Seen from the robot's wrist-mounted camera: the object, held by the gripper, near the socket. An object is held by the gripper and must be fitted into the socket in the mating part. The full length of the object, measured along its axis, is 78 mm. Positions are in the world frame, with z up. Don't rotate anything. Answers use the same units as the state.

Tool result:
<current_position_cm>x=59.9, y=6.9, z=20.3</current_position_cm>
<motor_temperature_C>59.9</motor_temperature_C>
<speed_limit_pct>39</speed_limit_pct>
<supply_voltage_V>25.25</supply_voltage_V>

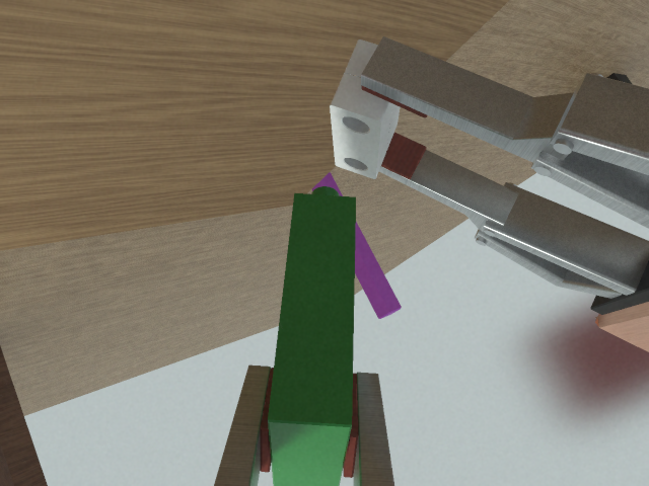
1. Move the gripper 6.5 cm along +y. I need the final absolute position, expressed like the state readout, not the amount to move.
x=59.9, y=13.4, z=20.3
